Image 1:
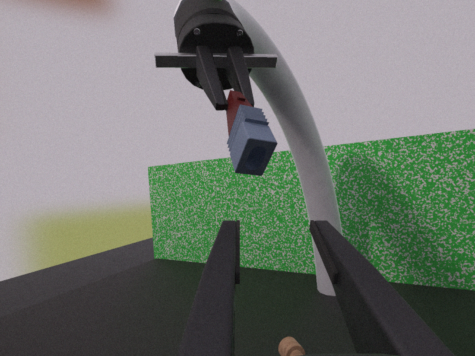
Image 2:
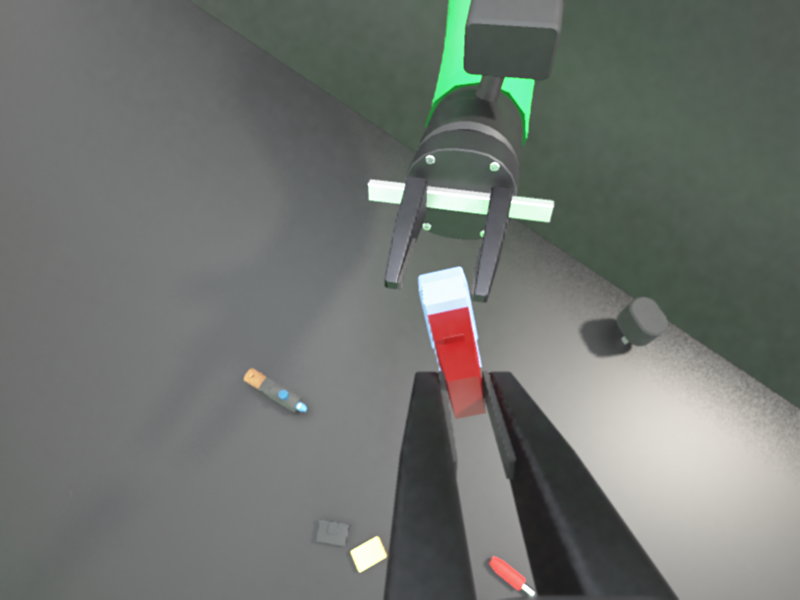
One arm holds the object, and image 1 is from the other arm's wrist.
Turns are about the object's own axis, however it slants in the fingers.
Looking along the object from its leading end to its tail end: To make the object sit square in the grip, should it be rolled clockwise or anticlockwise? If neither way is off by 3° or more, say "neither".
anticlockwise
